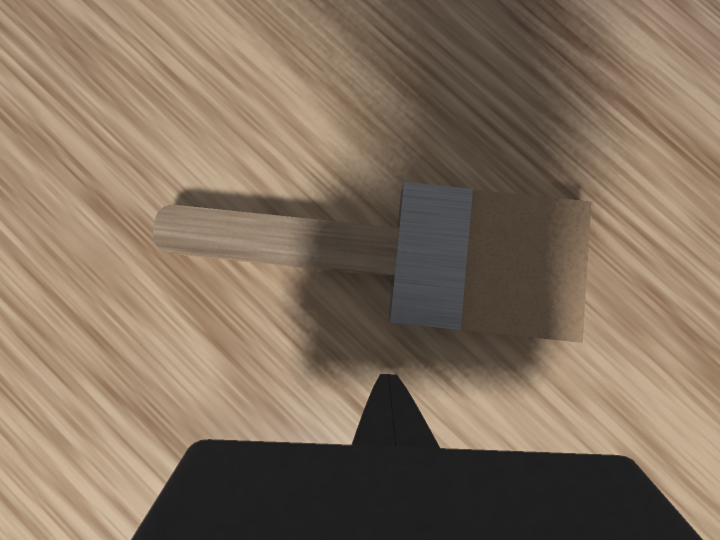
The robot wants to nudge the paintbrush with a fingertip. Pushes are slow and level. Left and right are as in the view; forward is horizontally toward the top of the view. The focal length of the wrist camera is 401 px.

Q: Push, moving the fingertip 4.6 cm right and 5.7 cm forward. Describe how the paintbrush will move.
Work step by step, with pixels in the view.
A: The push goes from (388, 378) to (504, 229).
In the view, it goes mostly up.
The center of mass is at (412, 255).
The push's line passes right of the center of mass.
Pushing up, right of the center of mass, turns it counterclockwise.
Answer: It slides, and turns counterclockwise by about 25° (seen from above).

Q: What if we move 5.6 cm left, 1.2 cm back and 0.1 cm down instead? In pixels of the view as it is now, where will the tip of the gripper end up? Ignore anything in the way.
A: (241, 410)

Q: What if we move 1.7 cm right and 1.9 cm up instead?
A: (443, 389)
